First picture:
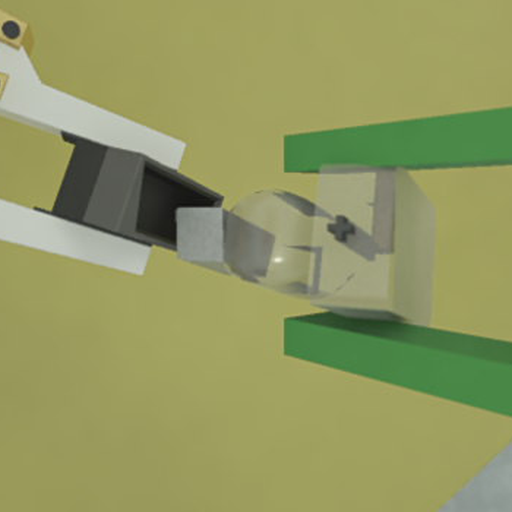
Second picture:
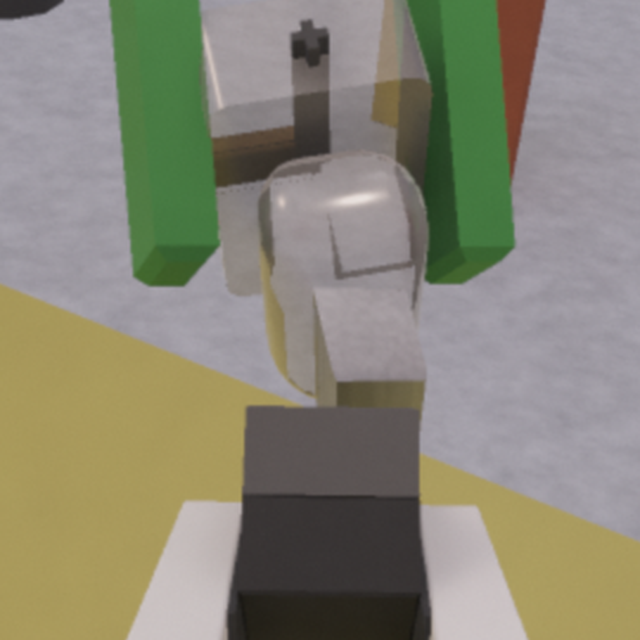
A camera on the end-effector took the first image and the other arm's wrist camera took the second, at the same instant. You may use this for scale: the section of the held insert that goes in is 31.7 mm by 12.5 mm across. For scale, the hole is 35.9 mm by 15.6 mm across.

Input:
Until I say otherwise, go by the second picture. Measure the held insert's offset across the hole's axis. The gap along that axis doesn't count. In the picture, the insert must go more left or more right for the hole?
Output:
More left
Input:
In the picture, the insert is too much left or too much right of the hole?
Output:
Too much right
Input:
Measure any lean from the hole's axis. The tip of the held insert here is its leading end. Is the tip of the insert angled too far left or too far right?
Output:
Too far right
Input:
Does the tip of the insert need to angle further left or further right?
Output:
Further left
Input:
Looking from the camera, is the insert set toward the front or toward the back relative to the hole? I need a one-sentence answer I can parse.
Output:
It is set toward the back.
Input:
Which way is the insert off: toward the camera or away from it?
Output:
Away from the camera, 3.4 mm.
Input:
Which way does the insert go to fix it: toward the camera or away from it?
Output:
Toward the camera, 3.4 mm.
